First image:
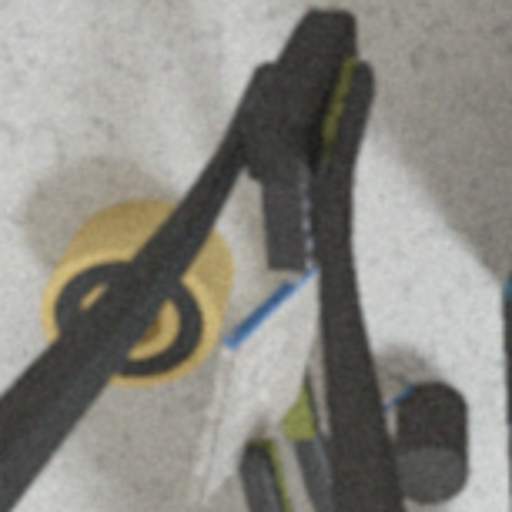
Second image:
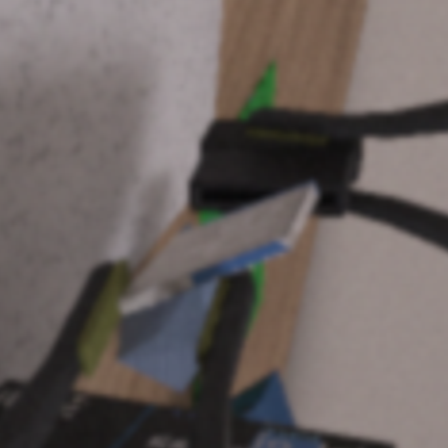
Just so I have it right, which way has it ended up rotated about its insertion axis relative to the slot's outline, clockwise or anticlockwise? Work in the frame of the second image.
Anticlockwise
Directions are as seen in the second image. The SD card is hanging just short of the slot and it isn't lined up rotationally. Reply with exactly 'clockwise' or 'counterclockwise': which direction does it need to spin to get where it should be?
clockwise
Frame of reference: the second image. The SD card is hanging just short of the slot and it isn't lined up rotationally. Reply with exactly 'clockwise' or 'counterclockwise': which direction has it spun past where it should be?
counterclockwise
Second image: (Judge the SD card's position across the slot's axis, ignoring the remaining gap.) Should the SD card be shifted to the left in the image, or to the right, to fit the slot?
It should be shifted to the right.
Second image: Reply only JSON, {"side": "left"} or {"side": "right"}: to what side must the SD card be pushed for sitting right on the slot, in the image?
{"side": "right"}
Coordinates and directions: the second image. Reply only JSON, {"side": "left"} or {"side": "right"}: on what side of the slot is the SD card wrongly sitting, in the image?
{"side": "left"}
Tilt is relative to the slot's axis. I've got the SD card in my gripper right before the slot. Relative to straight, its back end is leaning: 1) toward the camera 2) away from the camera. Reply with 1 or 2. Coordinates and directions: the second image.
1
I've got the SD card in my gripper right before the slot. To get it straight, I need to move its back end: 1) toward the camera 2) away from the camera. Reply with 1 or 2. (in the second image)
2
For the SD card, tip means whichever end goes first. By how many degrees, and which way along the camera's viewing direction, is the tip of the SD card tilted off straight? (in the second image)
15° away from the camera
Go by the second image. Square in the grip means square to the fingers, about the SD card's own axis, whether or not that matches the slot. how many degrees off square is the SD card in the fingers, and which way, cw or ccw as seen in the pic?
23° ccw
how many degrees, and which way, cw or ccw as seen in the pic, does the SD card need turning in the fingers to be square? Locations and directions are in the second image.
23° cw
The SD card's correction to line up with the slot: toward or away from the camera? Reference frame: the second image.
Away
